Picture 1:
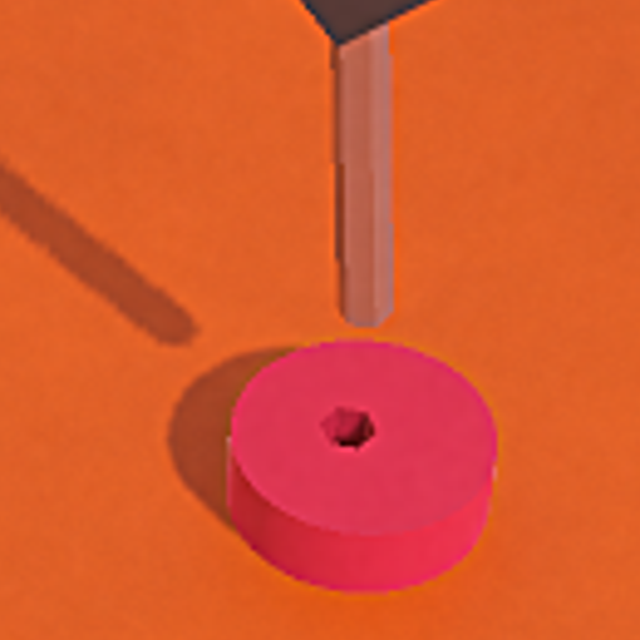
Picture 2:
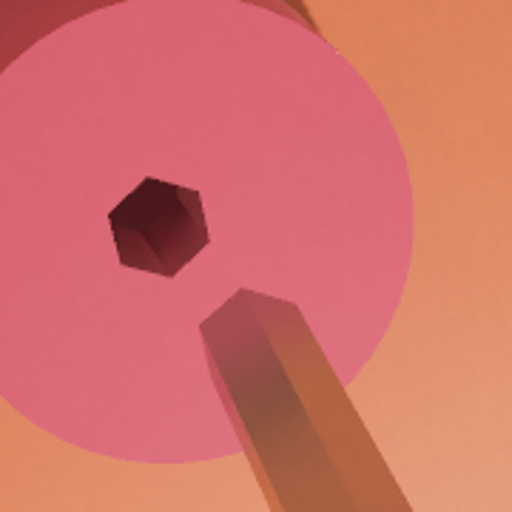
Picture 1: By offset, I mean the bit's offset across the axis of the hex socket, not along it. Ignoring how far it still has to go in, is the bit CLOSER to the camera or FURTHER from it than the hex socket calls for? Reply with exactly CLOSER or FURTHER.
FURTHER

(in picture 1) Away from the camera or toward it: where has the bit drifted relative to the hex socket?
Away from it

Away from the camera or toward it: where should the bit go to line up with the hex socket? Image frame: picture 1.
Toward it

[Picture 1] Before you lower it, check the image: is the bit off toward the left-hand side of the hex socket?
No

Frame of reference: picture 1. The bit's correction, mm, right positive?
-0.7 mm

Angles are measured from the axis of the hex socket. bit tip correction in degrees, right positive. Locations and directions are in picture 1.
-6

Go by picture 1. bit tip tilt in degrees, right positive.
6
